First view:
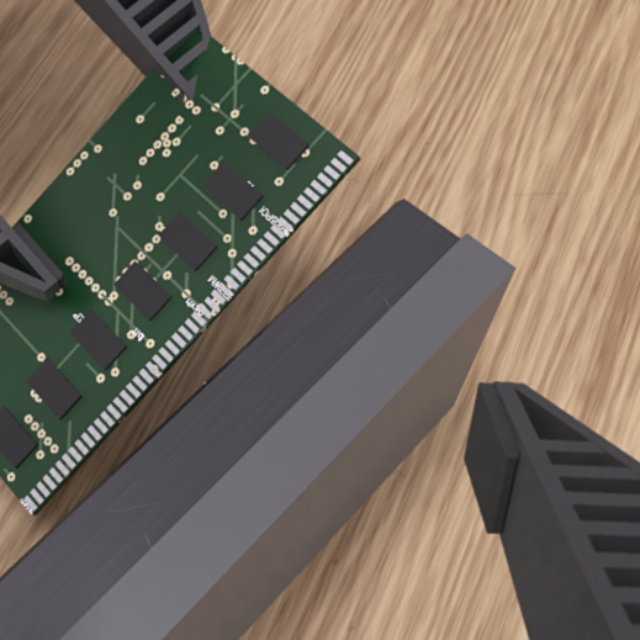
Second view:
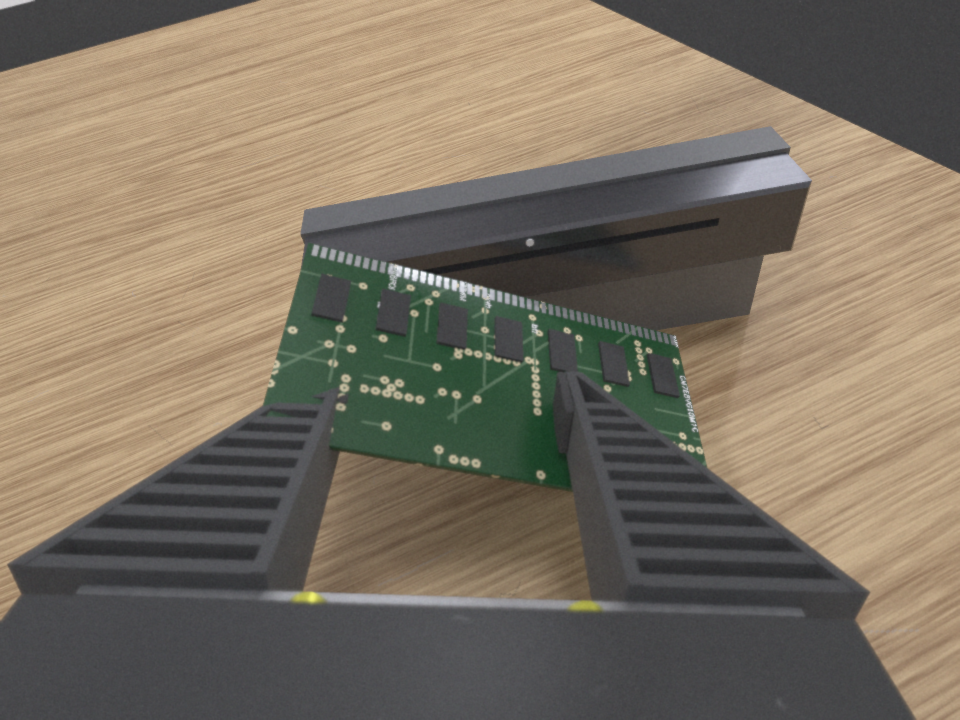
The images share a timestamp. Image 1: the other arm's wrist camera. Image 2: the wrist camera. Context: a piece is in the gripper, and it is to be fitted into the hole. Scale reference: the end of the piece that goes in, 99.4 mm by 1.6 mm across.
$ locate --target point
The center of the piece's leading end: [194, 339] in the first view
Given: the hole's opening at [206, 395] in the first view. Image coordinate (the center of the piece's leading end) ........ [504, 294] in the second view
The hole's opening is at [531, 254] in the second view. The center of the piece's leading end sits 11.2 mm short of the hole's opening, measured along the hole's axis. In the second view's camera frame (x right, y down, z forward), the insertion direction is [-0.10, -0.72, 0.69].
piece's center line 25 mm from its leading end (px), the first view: [120, 266]
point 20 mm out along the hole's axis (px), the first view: [133, 335]
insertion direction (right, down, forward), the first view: [0.74, 0.60, -0.31]
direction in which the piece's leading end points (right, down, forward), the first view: [0.65, 0.64, -0.42]
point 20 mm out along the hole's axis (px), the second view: [544, 303]
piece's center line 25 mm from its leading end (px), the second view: [506, 371]
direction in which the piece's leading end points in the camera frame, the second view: [0.01, -0.78, 0.62]
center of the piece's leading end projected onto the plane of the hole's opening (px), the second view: [499, 267]
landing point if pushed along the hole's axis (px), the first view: [235, 372]
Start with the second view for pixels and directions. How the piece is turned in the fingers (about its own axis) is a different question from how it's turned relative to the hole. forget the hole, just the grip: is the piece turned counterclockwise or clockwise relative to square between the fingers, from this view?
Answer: clockwise
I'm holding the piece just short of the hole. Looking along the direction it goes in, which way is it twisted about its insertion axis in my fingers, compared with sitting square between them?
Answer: Clockwise
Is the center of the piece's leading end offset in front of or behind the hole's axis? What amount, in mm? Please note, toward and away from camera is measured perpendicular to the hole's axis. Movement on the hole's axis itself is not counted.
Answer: 1.6 mm behind
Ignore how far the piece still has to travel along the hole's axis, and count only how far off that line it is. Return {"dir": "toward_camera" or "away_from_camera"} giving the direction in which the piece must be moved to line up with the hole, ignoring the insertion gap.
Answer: {"dir": "toward_camera"}
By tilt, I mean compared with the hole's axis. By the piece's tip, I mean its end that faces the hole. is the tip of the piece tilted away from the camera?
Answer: no
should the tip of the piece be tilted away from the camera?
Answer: yes
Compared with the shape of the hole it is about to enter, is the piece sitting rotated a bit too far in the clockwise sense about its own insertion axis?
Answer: Yes
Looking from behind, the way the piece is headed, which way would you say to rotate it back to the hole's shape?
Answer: Counterclockwise.
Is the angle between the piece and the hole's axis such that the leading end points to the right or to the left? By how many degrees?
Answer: 8° right
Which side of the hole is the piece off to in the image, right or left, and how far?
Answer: Left, 9.0 mm
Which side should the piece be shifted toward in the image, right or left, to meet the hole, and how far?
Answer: Right, 9.0 mm
